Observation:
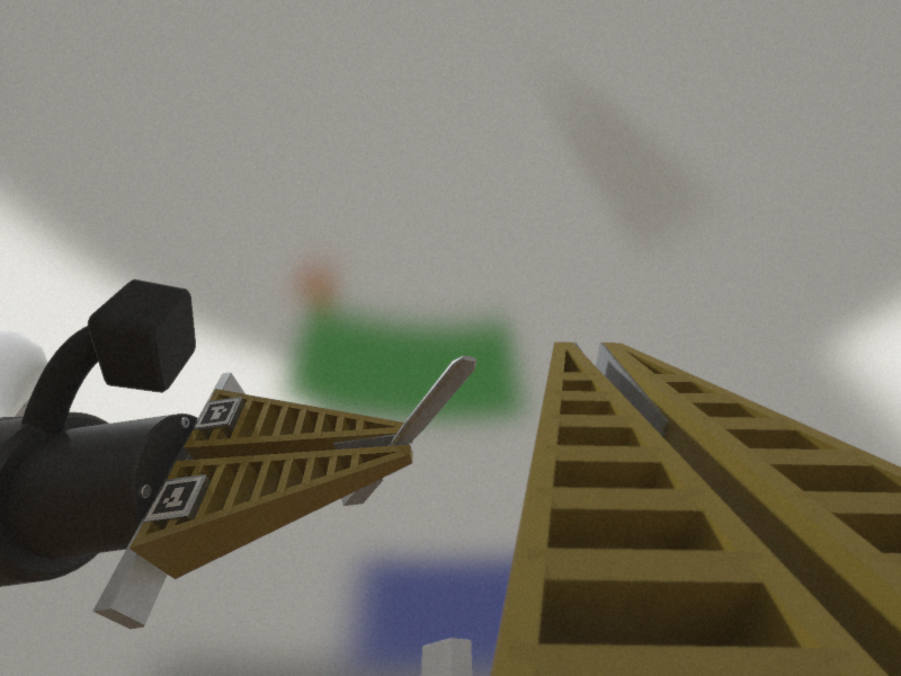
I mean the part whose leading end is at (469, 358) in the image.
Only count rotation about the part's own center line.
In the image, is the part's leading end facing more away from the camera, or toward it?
Toward
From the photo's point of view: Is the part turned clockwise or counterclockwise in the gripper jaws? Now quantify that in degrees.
Counterclockwise, 19.0°
